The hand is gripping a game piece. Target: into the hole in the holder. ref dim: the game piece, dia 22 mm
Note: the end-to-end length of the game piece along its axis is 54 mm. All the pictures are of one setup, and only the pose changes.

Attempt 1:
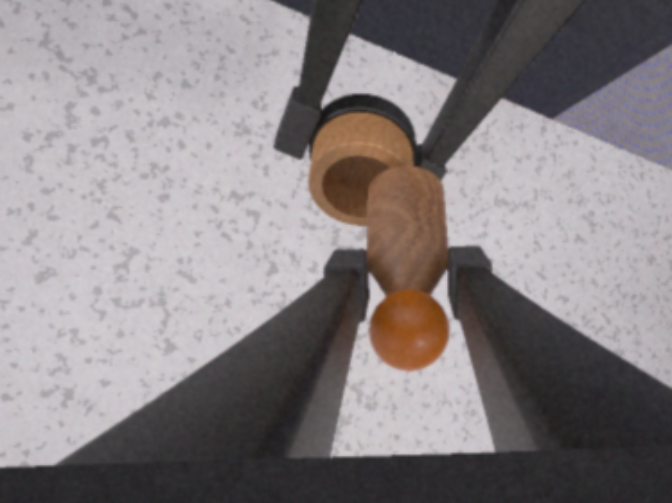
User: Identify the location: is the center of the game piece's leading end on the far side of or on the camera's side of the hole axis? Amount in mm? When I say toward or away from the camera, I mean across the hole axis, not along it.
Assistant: Camera's side, 1.6 mm
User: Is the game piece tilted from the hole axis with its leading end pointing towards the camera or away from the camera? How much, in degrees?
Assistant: Towards, 9 degrees
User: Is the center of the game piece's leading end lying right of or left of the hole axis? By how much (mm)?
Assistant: Right, 13.1 mm
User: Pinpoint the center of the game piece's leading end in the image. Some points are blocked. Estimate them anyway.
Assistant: (406, 192)

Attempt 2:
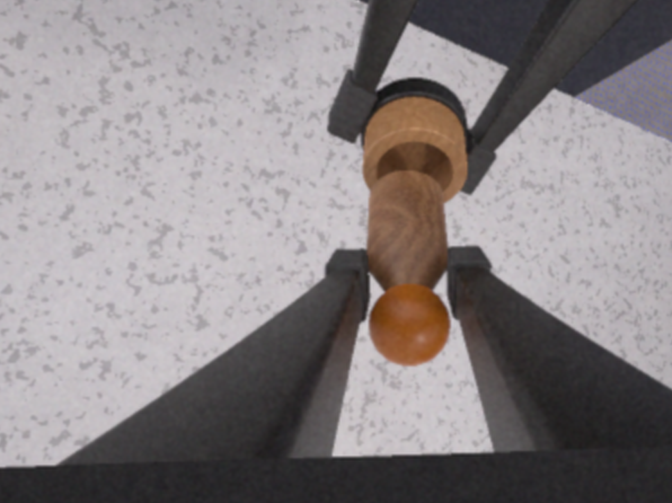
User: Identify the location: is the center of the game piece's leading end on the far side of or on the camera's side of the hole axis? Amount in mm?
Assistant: Far side, 4.5 mm
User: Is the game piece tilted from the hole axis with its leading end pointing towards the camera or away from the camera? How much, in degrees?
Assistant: 0 degrees
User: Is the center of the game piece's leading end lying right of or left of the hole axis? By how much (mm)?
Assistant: Left, 2.5 mm
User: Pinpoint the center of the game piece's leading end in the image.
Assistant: (406, 198)

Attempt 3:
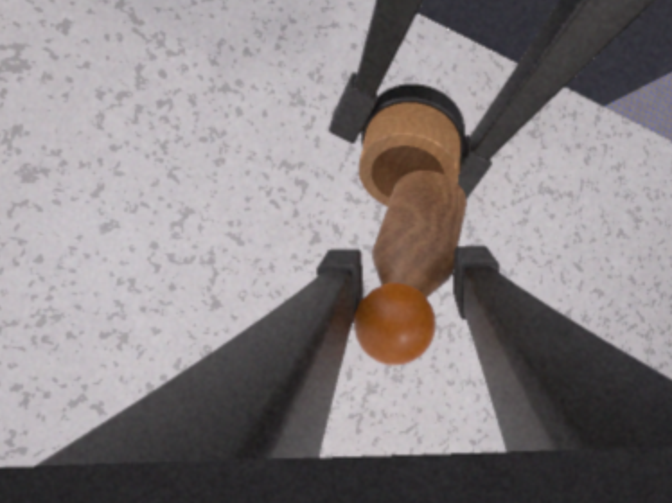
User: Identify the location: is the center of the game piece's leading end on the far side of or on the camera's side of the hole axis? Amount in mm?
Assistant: Camera's side, 1.1 mm
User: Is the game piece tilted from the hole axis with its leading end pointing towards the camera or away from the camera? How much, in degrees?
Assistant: Towards, 1 degree
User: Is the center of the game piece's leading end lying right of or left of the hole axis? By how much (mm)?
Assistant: Right, 7.4 mm
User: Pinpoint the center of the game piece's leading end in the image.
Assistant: (430, 199)

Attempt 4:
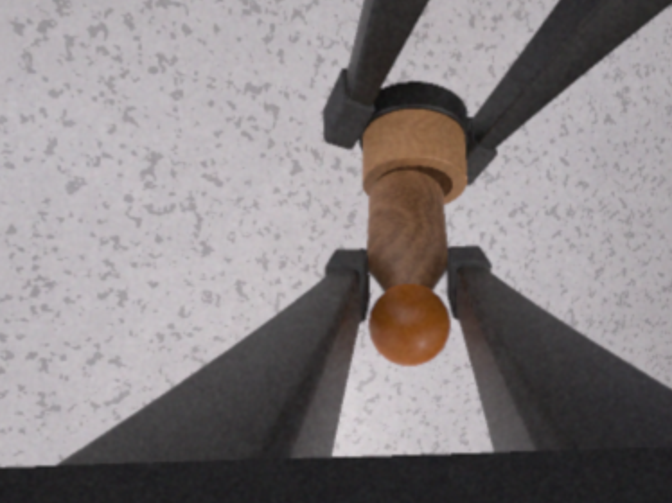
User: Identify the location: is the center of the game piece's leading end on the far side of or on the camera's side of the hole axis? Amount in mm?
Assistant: Far side, 1.0 mm
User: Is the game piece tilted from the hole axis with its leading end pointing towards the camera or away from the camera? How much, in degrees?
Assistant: Away, 18 degrees
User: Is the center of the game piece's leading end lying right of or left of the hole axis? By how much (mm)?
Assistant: Left, 2.4 mm
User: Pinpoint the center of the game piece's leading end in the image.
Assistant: (406, 198)

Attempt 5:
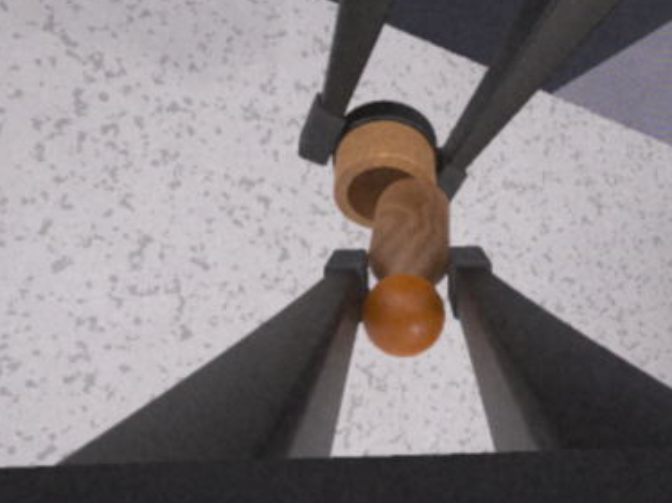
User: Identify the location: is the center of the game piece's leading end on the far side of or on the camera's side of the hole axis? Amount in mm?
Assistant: Far side, 3.3 mm
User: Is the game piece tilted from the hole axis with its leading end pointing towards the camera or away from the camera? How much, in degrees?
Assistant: Away, 11 degrees
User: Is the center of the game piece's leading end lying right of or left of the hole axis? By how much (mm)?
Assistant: Right, 8.5 mm
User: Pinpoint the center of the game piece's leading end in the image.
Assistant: (413, 209)

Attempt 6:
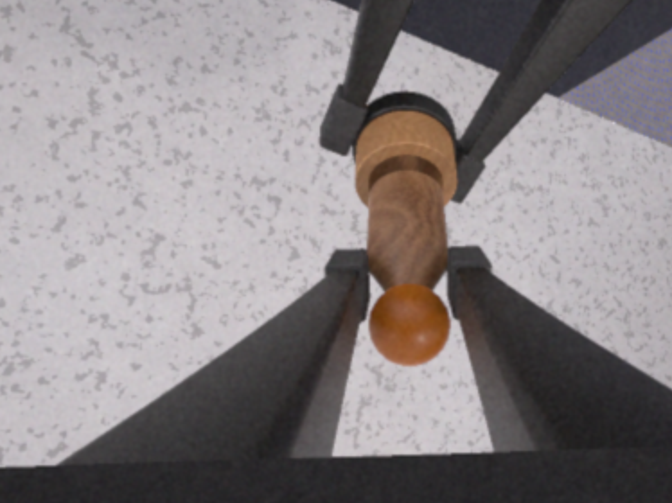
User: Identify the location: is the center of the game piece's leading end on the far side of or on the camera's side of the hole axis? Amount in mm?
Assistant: 0.0 mm
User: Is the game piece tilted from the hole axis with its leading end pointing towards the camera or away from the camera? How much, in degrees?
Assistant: 0 degrees
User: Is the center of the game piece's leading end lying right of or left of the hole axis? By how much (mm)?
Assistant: 0.0 mm
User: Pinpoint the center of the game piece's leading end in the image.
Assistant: (406, 198)

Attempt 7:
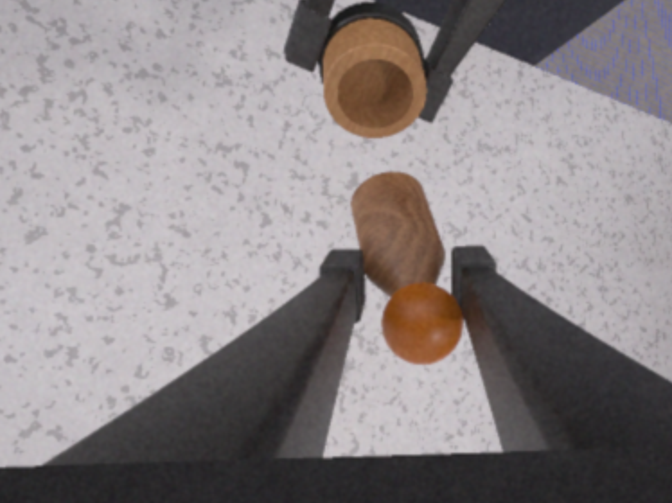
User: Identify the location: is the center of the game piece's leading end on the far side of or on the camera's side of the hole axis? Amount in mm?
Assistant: Far side, 16.8 mm
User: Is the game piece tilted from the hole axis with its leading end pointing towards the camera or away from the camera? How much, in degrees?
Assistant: 0 degrees
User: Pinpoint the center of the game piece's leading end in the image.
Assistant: (387, 200)
